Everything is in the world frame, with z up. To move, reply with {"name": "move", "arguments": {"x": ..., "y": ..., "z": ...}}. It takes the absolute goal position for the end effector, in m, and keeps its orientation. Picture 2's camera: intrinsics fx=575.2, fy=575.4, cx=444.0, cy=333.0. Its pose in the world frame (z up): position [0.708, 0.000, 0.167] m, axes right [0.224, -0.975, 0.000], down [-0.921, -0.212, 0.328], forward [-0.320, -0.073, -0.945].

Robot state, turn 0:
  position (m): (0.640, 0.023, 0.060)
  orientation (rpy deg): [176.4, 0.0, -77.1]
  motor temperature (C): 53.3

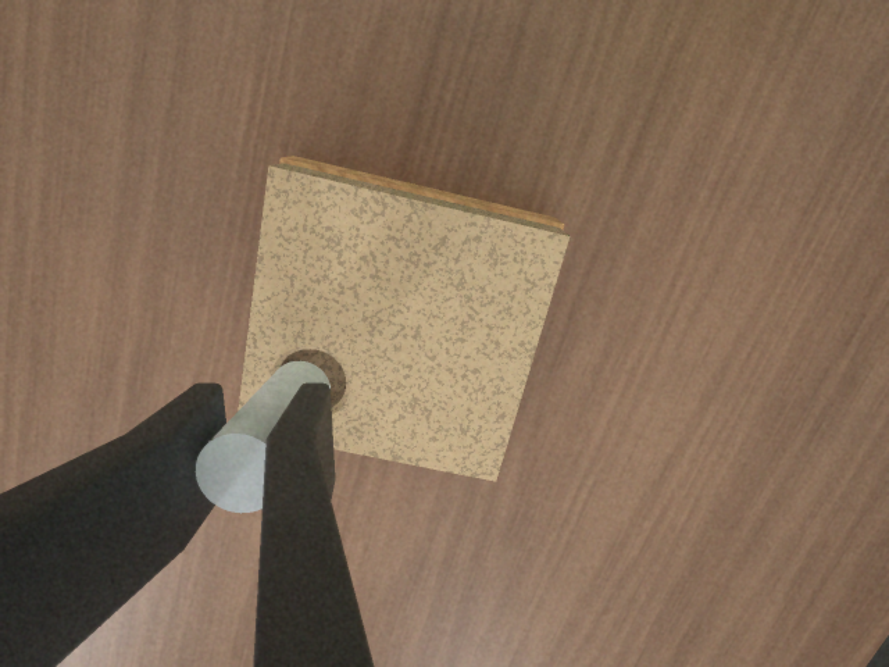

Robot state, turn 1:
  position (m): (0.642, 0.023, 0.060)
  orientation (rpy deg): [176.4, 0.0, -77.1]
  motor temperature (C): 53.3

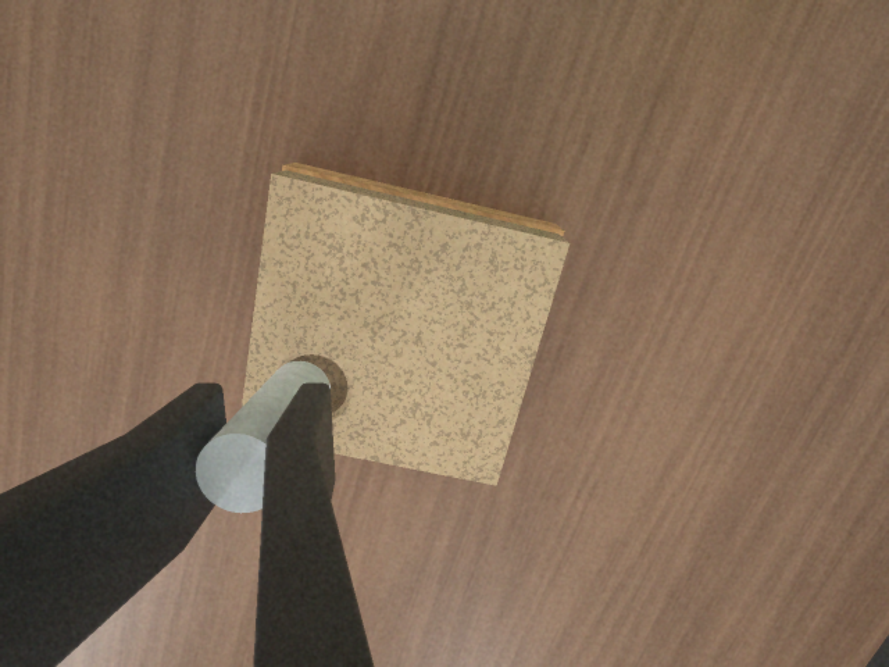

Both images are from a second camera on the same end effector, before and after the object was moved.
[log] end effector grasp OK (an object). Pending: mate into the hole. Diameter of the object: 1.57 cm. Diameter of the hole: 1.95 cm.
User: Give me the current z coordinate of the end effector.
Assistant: 0.060 m

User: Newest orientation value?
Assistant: [176.4, 0.0, -77.1]
